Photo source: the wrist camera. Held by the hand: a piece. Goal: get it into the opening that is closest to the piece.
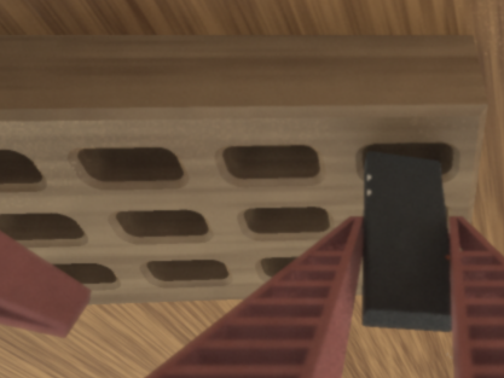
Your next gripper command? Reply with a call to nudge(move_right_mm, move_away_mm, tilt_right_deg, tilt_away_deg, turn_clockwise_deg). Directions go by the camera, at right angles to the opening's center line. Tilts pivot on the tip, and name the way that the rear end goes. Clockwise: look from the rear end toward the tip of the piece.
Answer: nudge(1.5, 1.0, 0, 1, -12)
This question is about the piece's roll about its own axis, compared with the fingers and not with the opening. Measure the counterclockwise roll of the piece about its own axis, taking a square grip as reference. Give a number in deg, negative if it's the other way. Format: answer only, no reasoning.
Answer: -14
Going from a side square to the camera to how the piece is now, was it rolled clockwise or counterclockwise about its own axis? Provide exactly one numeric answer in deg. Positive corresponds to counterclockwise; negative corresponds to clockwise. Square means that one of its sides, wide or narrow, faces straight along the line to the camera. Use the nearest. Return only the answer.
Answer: -14
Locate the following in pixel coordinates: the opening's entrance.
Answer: [408, 164]
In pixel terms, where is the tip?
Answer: [402, 165]
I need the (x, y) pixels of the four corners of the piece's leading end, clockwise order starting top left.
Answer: [367, 150], [441, 161], [435, 179], [363, 169]
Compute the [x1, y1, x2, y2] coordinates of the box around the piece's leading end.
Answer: [363, 150, 441, 179]
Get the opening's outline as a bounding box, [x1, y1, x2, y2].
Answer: [361, 147, 453, 180]
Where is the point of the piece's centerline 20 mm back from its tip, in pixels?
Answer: [405, 225]
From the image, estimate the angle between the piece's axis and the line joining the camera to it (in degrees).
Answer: 41°
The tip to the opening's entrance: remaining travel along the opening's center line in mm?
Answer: 1.4 mm
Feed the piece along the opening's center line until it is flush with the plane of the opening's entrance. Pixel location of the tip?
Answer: [402, 161]
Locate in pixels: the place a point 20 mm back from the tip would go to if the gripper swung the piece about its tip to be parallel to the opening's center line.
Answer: [405, 226]
